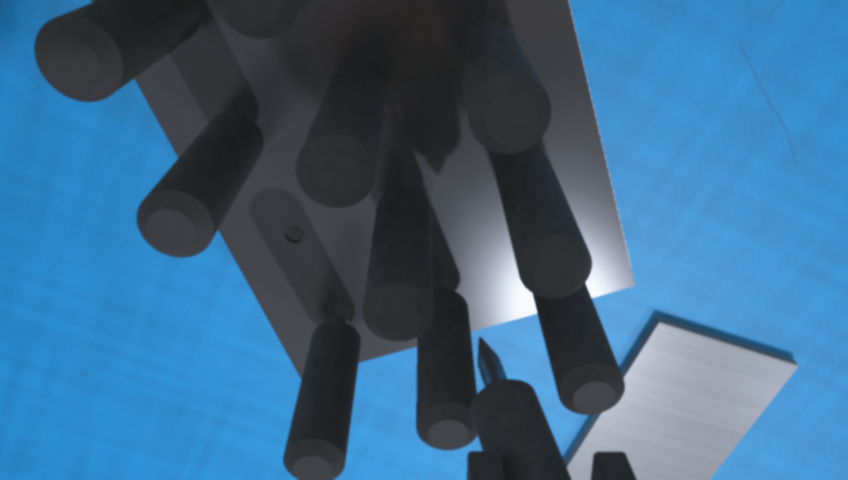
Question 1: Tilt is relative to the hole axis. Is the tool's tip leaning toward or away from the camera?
It's leaning toward the camera.

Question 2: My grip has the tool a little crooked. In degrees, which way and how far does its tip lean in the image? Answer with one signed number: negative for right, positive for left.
11°

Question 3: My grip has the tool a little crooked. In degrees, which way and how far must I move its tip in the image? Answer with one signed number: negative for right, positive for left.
-11°

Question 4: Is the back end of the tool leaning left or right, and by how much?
Right, 11°

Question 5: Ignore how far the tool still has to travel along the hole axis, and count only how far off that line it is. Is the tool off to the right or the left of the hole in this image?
The right

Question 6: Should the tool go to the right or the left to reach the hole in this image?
The left

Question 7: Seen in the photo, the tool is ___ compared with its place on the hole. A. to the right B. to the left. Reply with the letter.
A

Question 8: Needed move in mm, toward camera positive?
1.5 mm
